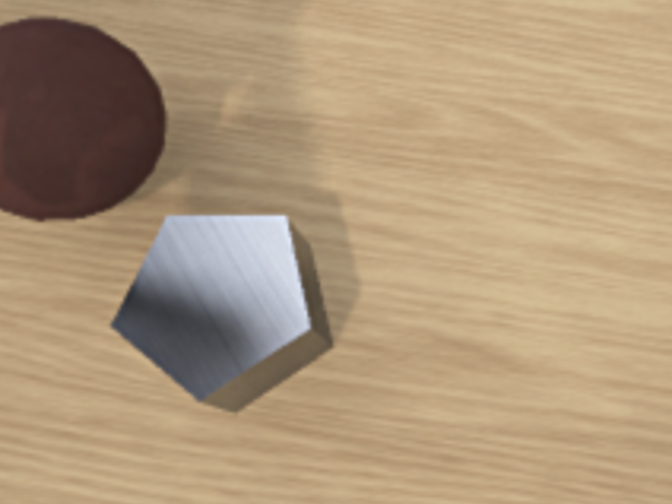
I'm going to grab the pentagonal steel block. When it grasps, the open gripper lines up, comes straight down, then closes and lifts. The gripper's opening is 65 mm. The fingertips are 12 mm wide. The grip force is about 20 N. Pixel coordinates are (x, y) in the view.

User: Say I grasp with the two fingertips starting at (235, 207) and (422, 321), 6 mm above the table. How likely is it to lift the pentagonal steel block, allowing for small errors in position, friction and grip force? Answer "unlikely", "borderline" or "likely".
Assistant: unlikely
